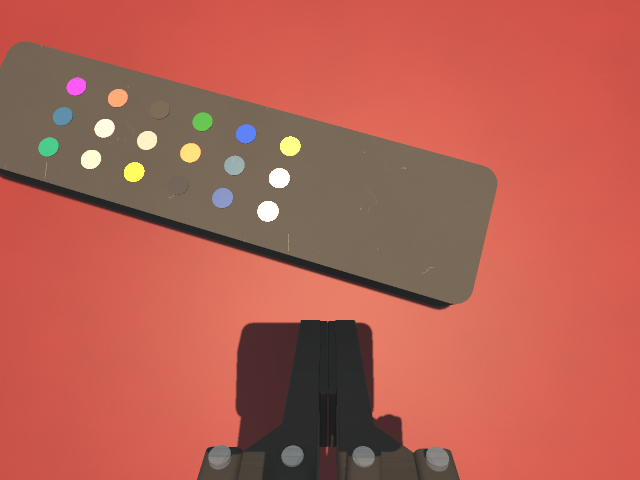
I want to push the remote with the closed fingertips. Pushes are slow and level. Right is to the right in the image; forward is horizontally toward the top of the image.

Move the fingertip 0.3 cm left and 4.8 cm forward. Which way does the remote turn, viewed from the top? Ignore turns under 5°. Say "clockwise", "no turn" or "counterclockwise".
counterclockwise
